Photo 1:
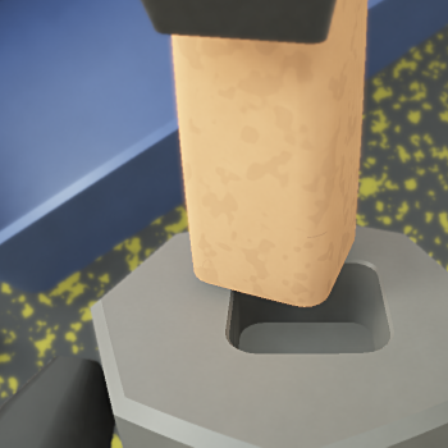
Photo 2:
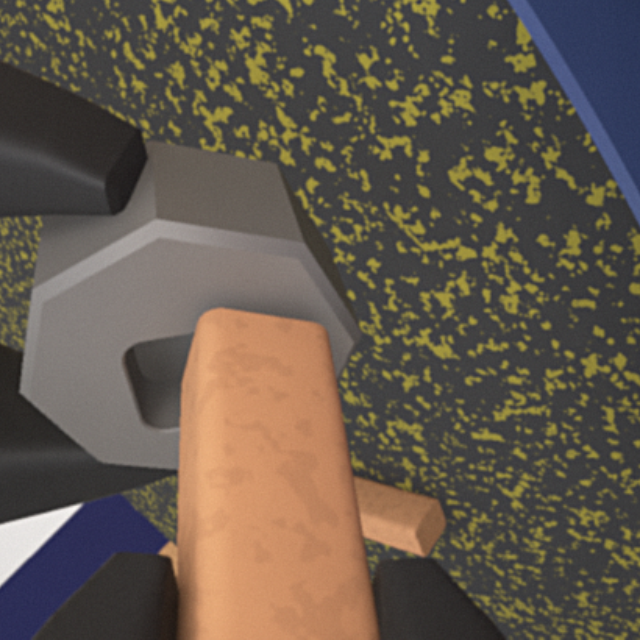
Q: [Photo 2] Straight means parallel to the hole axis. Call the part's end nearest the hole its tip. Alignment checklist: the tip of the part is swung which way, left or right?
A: right
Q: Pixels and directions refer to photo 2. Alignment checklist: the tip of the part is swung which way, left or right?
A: right
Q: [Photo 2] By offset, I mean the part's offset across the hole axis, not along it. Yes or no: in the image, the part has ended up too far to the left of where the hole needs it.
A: No
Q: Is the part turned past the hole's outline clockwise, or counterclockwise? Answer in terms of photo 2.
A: clockwise
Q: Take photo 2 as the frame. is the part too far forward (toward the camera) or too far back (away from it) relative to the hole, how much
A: too far forward, 4.4 mm
